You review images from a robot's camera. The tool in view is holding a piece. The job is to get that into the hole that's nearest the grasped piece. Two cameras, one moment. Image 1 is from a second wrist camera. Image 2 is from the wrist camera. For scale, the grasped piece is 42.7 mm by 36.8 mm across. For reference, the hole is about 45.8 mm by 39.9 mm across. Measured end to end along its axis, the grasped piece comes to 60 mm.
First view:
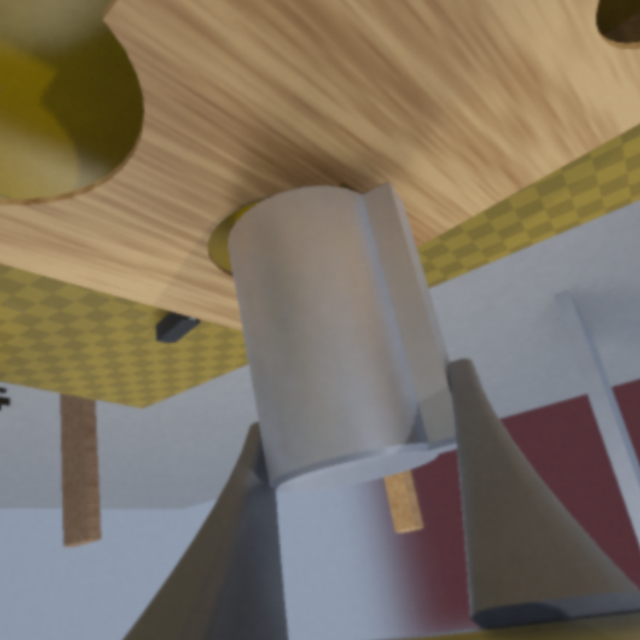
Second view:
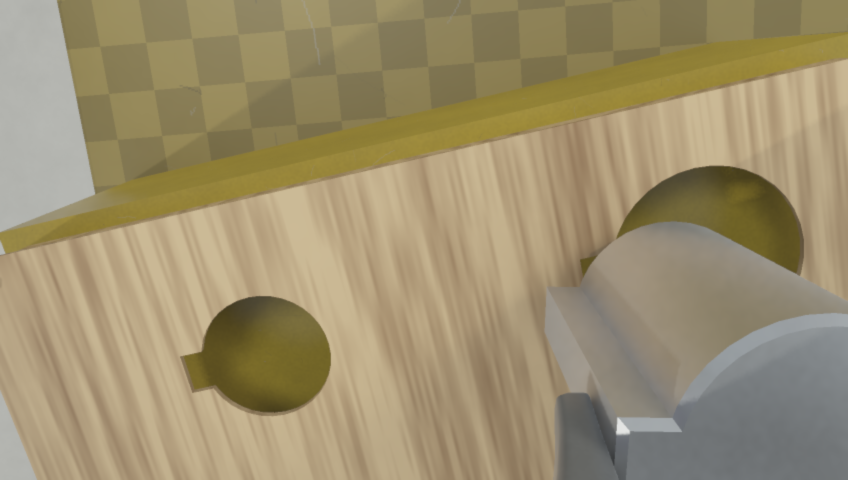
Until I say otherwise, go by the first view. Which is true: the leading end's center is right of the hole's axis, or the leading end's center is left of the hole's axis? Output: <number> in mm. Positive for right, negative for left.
5.5
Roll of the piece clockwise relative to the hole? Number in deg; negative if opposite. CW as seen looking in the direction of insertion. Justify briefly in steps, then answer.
Across its leading end, its midline runs from [235, 264] to [378, 196]
Matched to the hole, that would run from [247, 270] to [368, 187]
So it's rolled about 14° clockwise
=> 14
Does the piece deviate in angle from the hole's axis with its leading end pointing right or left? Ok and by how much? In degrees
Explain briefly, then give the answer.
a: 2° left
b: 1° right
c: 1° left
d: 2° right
Leading end at [302, 232]
50 mm back along its center line: [347, 429]
If it were straight, that would be at [340, 429]
The difference has a component of 6.9 px right
At about 4.66 px/mm, that's 6.9 / 4.66 = 1.5 mm
Its back end leans asin(1.5 / 50) = 2° that way, so its leading end points left
=> a
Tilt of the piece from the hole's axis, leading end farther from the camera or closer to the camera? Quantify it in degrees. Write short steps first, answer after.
If it were straight, the piece would be seen about 56° from end-on
It's seen about 58° from end-on
Its back end leans 58 - 56 = 2° farther from the camera, so its leading end points closer to the camera
=> 2° closer
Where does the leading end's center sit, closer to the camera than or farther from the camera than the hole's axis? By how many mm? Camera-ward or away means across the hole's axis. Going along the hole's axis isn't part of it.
12.1 mm closer
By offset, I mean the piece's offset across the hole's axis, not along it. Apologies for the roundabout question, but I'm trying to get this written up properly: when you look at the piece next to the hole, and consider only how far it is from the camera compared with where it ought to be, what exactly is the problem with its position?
It's too close to the camera
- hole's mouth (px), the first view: [283, 244]
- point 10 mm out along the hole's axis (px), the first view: [288, 277]
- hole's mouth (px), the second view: [707, 260]
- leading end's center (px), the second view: [664, 309]
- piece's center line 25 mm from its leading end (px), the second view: [711, 354]
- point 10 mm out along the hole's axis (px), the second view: [727, 274]
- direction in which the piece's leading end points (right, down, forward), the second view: [0.02, -0.21, 0.98]
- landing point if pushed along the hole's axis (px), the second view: [656, 300]
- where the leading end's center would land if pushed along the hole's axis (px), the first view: [299, 213]
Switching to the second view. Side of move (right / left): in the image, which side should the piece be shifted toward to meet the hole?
Right
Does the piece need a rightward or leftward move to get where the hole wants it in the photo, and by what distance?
Rightward, 10.0 mm
